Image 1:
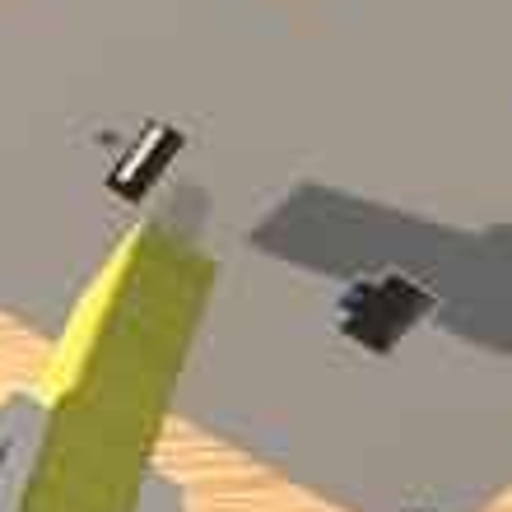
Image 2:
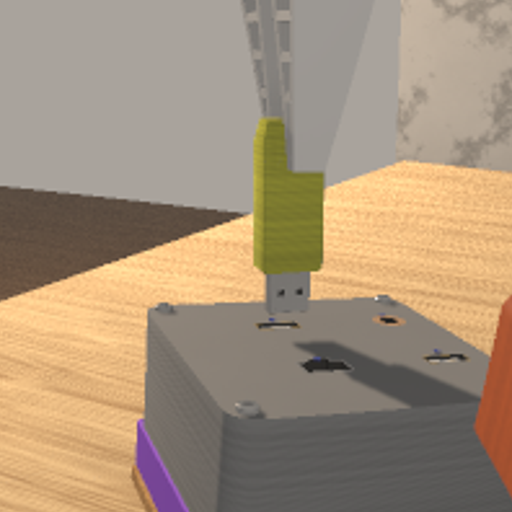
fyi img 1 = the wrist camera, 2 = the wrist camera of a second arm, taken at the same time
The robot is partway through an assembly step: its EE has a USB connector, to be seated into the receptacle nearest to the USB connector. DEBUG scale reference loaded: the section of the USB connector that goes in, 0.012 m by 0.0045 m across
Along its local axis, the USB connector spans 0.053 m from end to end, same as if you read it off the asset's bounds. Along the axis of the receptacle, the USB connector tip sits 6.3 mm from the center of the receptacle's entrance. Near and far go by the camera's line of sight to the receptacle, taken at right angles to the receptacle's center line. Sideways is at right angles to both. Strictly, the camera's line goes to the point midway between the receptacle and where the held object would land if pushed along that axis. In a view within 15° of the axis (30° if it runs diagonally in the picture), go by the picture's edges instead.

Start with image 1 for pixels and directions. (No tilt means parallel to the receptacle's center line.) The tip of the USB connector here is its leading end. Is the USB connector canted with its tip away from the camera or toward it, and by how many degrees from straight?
Tip toward the camera, 2°

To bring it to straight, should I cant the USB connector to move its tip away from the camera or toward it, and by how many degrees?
Tip away from the camera, 2°

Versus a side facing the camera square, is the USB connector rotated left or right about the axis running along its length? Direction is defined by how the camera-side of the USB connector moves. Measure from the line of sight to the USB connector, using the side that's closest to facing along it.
Right

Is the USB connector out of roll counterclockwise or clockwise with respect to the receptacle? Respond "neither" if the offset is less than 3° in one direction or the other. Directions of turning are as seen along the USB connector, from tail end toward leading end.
neither

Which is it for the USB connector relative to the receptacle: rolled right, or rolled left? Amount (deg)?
0°

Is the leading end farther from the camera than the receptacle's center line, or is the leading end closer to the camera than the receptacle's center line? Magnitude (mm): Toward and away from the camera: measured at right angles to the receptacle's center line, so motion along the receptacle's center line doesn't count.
Farther, 1.0 mm
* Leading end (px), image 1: (174, 218)
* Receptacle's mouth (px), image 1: (144, 161)
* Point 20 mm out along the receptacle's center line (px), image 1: (97, 264)
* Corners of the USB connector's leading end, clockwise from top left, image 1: (182, 176), (215, 198), (166, 258), (134, 238)
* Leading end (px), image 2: (286, 310)
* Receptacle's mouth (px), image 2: (277, 325)
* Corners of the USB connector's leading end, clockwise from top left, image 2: (264, 309), (303, 306), (309, 310), (269, 314)
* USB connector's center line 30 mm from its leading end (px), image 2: (288, 204)
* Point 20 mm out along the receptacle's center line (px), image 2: (282, 257)
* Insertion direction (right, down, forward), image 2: [0.00, 0.97, 0.24]
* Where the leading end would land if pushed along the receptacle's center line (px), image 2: (285, 331)
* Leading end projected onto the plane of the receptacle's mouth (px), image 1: (186, 187)
